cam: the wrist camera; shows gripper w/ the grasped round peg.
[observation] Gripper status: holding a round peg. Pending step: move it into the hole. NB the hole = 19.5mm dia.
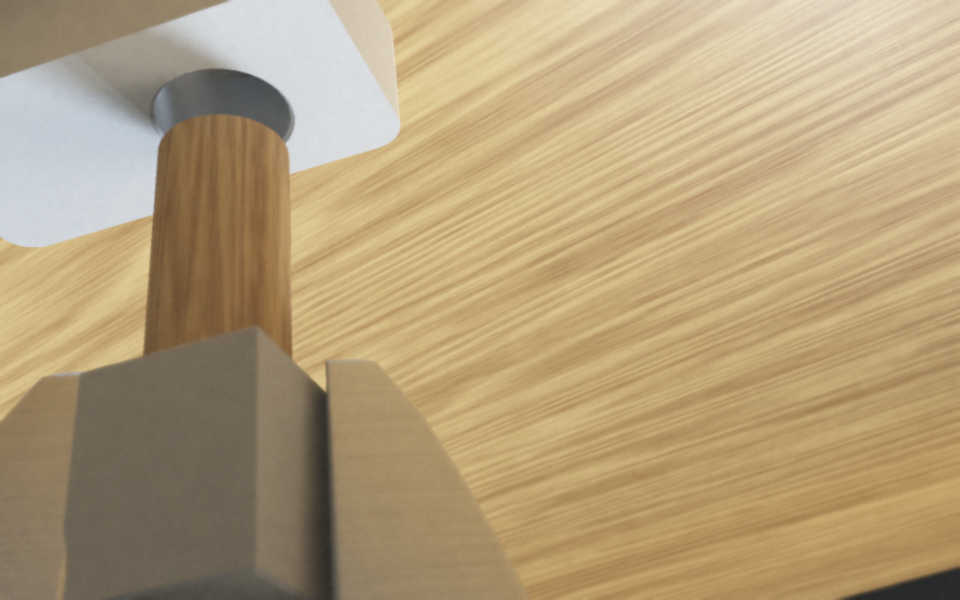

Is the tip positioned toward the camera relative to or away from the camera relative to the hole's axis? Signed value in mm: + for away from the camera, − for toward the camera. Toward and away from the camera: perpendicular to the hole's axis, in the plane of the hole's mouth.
0.0
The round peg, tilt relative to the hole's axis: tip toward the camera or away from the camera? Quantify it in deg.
away, 0.2°
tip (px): x=224, y=158
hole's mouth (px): x=223, y=119
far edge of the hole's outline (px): x=222, y=161
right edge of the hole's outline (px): x=290, y=123
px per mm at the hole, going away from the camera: 4.6
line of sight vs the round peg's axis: 50.1°
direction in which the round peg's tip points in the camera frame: [-0.11, -0.84, 0.53]
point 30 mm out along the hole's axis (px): x=218, y=292
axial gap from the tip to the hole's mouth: 7.3 mm
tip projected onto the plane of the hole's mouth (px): x=225, y=119
